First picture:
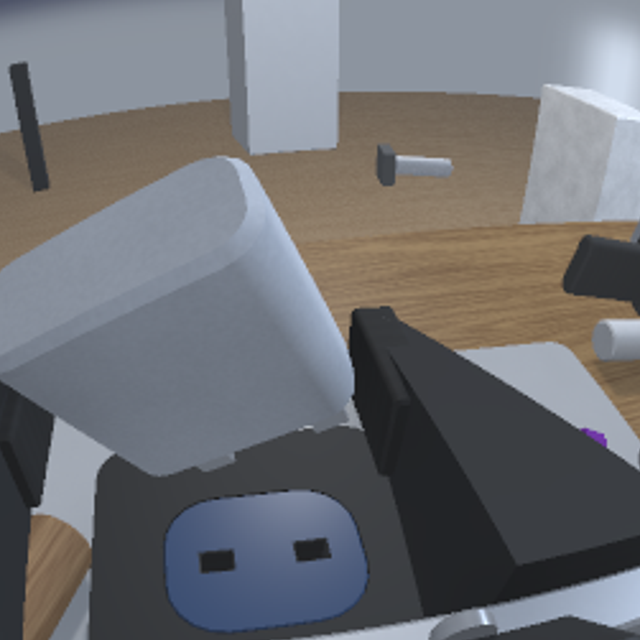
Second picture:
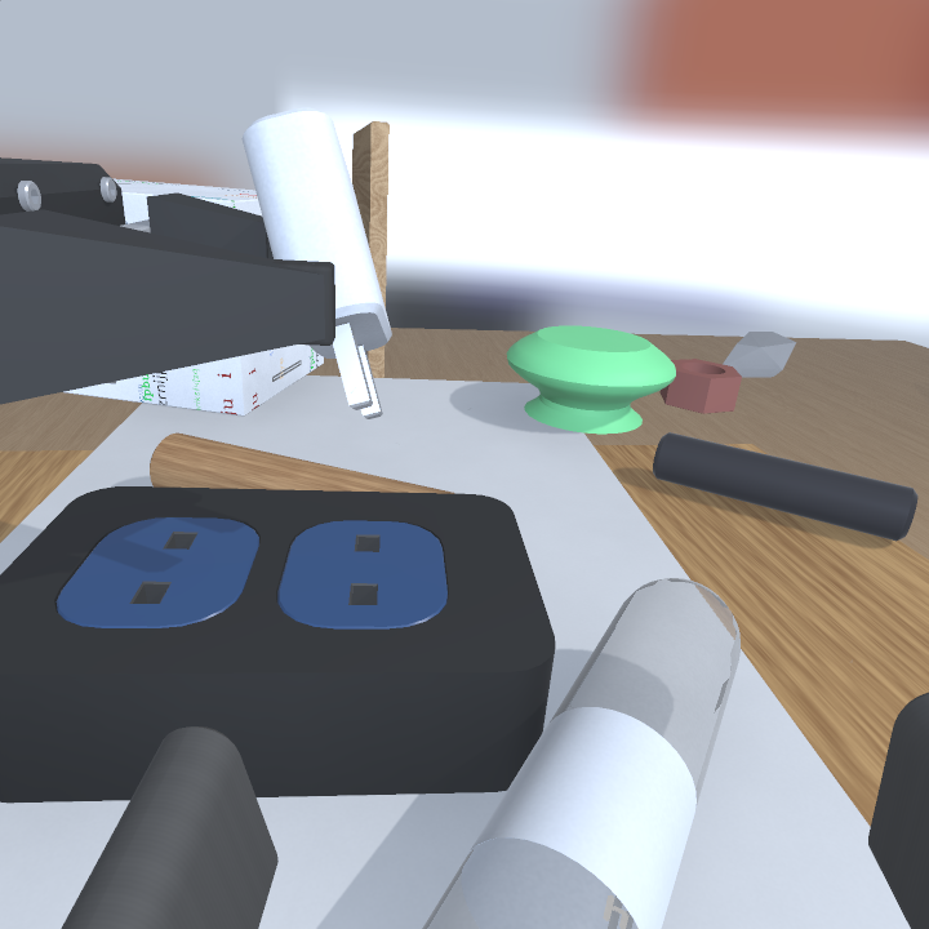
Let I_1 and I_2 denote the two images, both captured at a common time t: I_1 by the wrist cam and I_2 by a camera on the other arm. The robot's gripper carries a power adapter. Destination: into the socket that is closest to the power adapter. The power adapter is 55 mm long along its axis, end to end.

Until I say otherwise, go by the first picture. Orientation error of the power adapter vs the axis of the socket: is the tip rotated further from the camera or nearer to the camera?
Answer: further
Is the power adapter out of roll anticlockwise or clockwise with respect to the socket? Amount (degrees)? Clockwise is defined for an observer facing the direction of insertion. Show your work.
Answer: Across its tip, its midline runs from (204, 463) to (347, 412)
Matched to the socket, that would run from (204, 464) to (347, 411)
So it's rolled about 1° clockwise
So: 1° clockwise
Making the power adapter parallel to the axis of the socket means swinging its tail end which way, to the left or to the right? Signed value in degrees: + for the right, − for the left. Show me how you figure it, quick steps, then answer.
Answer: Tip at (273, 439)
50 mm back along its center line: (118, 279)
If it were straight, that would be at (275, 168)
The difference has a component of 147.4 px to the left
At about 8.21 px/mm, that's 147.4 / 8.21 = 18.0 mm
Its tail end leans asin(18.0 / 50) = 21° that way, so its tip points to the right
So: 21
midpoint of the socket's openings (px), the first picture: (264, 555)
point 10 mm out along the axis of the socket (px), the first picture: (265, 530)
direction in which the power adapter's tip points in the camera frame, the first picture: [0.46, 0.42, 0.78]
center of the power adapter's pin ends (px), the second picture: (368, 412)
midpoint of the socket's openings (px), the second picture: (365, 567)
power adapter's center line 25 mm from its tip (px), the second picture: (337, 295)
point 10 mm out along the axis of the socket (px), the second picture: (366, 528)
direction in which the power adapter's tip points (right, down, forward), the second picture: [0.26, 0.97, 0.00]
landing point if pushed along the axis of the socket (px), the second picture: (366, 569)
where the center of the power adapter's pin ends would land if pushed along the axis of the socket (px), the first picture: (269, 554)
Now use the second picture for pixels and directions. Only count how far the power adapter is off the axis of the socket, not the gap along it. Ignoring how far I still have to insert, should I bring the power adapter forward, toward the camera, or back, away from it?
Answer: I should bring it back.
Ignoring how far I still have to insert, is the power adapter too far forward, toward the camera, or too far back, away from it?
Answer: It's too far forward.
